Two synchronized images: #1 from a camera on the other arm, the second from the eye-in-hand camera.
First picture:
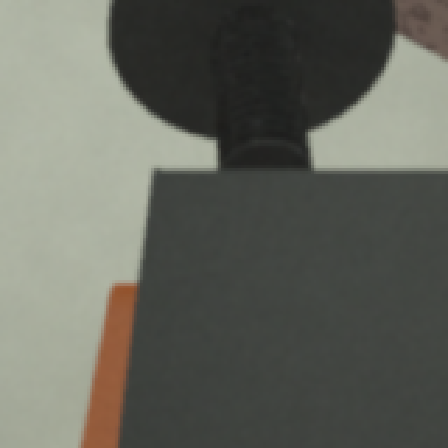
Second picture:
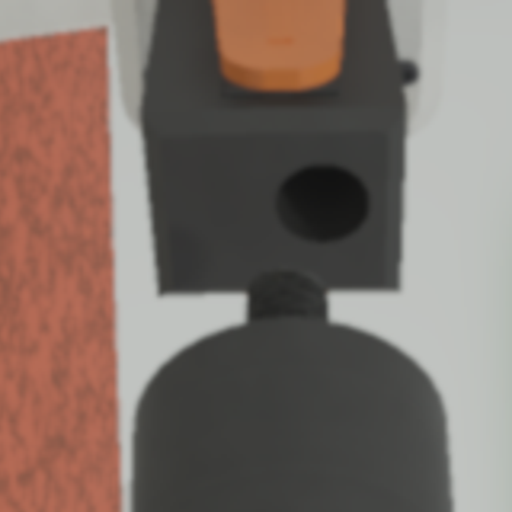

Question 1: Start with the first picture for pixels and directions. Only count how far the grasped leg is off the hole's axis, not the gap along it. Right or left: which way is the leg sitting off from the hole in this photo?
left
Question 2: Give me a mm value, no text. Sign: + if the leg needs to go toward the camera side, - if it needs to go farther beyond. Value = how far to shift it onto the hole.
5
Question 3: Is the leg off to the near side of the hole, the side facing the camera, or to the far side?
far
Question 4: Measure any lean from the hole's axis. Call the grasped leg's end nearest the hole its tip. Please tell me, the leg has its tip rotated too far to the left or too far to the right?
Too far to the right.
